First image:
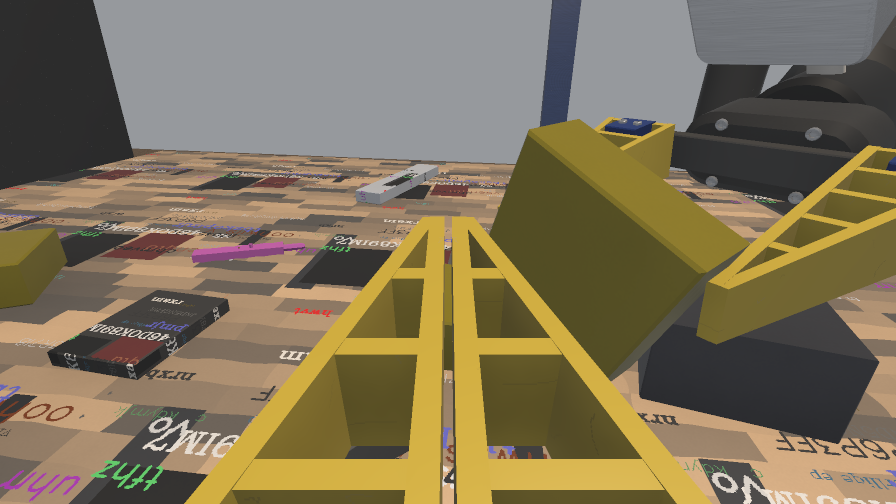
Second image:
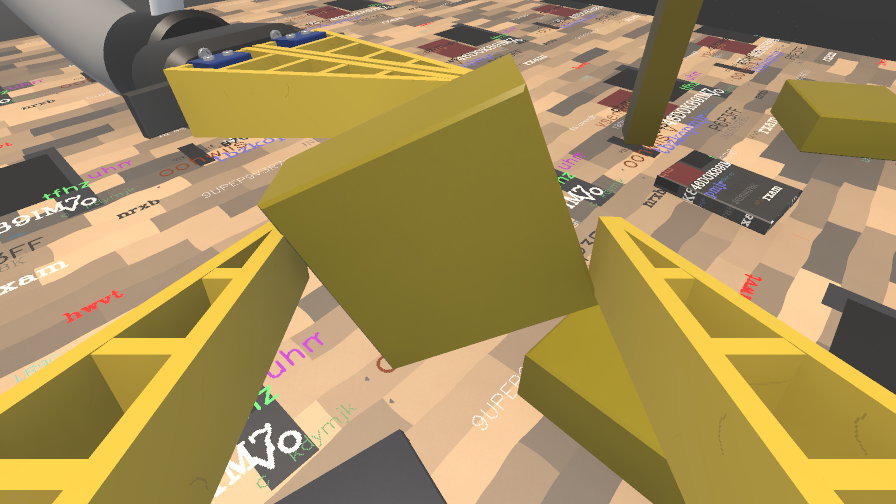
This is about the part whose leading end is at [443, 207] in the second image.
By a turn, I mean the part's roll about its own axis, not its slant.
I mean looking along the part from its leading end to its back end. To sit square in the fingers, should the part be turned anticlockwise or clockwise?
Anticlockwise
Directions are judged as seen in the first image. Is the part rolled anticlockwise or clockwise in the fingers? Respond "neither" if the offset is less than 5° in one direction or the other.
Clockwise
